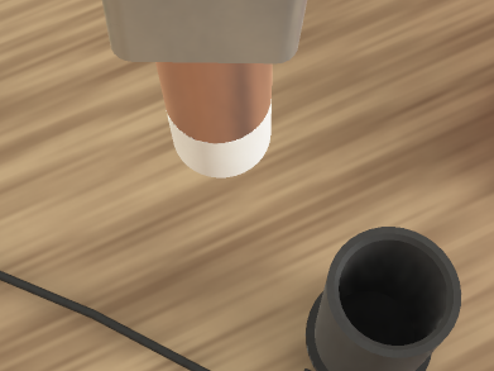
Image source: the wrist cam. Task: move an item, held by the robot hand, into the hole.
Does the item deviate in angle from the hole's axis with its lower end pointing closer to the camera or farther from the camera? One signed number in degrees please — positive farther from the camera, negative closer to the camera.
0
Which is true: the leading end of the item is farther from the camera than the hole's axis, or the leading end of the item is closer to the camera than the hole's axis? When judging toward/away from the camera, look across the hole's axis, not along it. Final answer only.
farther
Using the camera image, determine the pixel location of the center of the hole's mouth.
[393, 290]
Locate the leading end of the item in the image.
[221, 133]
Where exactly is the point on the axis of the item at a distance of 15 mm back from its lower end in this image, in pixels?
[217, 95]
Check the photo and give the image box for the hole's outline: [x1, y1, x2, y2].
[339, 238, 448, 344]
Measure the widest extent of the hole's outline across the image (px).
112
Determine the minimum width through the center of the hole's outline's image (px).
103
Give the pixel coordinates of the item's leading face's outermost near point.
[212, 178]
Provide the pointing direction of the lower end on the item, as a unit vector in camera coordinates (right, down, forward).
[0.05, 0.42, 0.90]
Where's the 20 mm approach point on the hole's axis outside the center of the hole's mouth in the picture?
[410, 259]
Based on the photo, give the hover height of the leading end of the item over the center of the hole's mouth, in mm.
17.3
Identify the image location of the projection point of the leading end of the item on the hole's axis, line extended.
[407, 264]
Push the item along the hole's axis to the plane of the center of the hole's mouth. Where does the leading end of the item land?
[225, 168]
